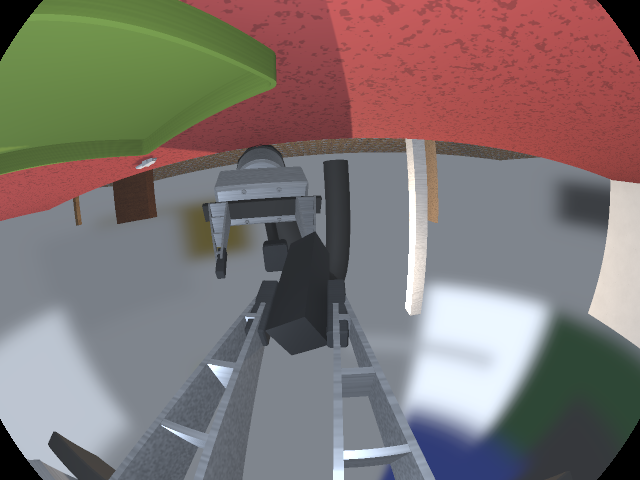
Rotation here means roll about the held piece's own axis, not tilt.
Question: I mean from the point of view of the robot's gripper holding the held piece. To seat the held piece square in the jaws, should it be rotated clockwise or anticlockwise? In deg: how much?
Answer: Clockwise, 27 degrees
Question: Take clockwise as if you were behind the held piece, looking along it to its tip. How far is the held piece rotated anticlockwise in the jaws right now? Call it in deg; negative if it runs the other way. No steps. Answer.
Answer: 27
